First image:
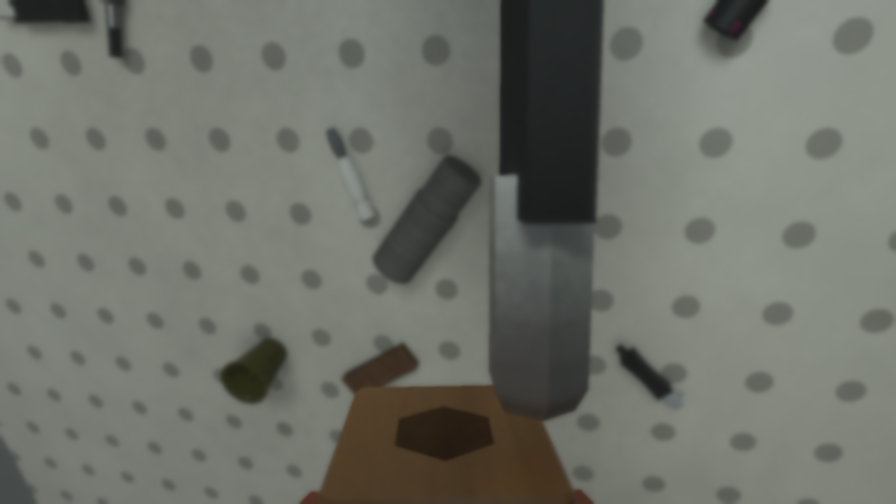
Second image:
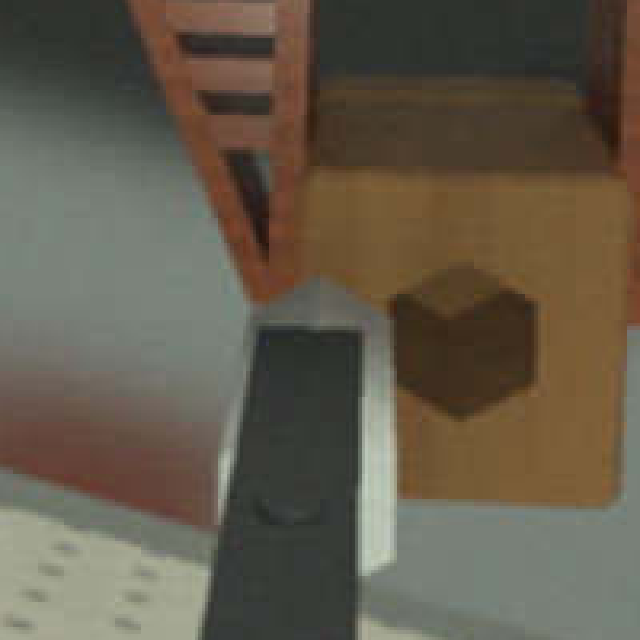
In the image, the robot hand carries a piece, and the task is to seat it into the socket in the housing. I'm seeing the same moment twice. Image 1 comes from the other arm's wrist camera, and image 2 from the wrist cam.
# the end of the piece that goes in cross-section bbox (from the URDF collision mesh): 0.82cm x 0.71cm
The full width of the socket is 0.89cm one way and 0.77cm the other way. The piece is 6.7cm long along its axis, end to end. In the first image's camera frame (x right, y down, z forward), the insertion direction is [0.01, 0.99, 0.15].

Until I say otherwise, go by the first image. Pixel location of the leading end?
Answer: [535, 402]

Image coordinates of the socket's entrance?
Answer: [444, 429]

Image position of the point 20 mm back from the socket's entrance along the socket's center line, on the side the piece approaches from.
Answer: [441, 182]

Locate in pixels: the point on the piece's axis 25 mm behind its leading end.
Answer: [541, 73]

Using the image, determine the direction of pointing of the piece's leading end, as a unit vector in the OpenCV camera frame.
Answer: [0.01, 0.99, 0.15]

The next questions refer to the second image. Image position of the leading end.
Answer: [321, 338]

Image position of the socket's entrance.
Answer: [461, 343]

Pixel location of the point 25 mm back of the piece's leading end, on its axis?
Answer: [297, 608]

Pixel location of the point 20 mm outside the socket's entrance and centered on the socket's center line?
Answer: [487, 537]

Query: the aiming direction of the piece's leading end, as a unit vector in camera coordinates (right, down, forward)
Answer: [0.10, -0.17, 0.98]

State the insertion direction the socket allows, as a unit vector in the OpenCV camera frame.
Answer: [0.10, -0.17, 0.98]

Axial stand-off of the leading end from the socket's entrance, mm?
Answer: 2.7 mm

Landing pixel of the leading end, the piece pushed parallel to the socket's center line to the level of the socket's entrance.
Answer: [322, 318]

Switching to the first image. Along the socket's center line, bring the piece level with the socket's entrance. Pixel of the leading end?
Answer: [535, 434]

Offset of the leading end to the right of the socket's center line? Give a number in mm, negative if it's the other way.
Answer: 7.3

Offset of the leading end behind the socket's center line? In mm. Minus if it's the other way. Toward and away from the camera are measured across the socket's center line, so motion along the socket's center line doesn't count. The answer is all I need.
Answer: -0.3

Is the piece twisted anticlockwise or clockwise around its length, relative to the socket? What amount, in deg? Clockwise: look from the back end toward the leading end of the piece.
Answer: 0 degrees
